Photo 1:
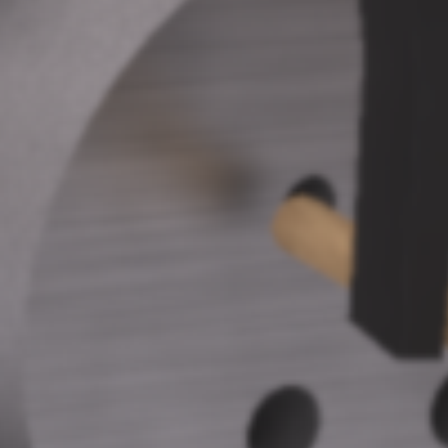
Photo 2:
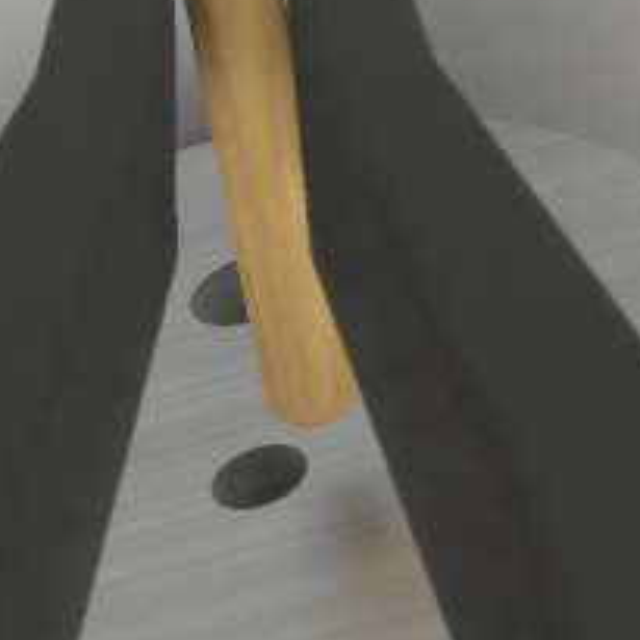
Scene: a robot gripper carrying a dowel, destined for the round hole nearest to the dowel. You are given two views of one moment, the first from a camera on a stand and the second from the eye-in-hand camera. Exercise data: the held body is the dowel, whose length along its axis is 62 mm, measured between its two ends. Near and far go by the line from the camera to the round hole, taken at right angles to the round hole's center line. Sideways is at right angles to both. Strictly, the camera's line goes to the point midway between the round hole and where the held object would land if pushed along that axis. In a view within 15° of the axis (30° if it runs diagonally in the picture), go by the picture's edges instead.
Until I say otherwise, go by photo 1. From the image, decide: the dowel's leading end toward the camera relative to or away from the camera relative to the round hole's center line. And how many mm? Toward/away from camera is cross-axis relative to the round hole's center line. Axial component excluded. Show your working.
Photo 1: tip at [294, 222], round hole at [309, 206]
Photo 2: tip at [313, 407], round hole at [259, 476]
Let g be the gap along the axis, d the offset away from photo 1's camera, and s the offset downward in photo 1
s ≈ 2.3 mm
In photo 1 it looks -0.8 mm out along the axis: 0.66 g + 0.75 d = -0.8
In photo 2 it looks 5.4 mm across the axis (right is positive): -0.82 d + 0.57 s = 5.4
Solving: g = 4.5 mm, d = -5.0 mm
=> Toward, 5.0 mm

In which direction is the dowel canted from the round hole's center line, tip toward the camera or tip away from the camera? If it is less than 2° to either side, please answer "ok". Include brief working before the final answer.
Tip at [294, 222]
10 mm back along its center line: [338, 247]
If it were straight, that would be at [349, 248]
The difference has a component of 9.1 px toward the camera
At about 6.82 px/mm, that's 9.1 / 6.82 = 1.3 mm
Its tail end leans asin(1.3 / 10) = 7° that way, so its tip points away from the camera
=> Away
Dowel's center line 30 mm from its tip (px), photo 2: [242, 43]
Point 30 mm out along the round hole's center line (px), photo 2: [126, 133]
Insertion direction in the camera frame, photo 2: [0.33, 0.87, 0.38]
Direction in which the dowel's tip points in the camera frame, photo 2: [0.19, 0.89, 0.41]
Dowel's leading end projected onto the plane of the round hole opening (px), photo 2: [332, 457]
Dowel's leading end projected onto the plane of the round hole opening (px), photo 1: [269, 210]

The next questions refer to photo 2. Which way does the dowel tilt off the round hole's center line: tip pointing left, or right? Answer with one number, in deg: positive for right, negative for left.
-8

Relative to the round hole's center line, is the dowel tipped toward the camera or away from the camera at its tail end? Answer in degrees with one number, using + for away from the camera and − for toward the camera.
-2
